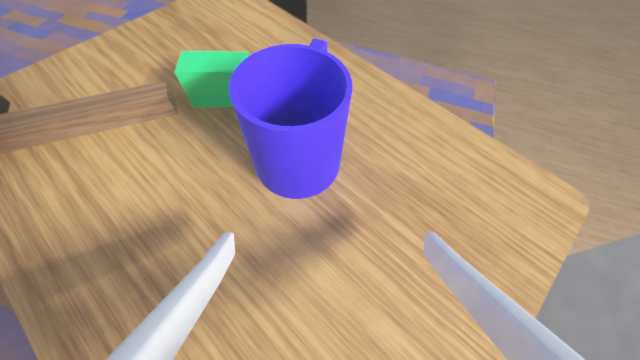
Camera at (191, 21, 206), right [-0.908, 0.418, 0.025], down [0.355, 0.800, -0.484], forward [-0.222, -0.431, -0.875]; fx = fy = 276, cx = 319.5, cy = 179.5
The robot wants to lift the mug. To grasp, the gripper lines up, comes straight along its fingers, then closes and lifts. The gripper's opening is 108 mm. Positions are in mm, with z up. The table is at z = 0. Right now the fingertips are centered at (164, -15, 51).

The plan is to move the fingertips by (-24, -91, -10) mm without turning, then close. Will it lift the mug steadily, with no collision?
Yes
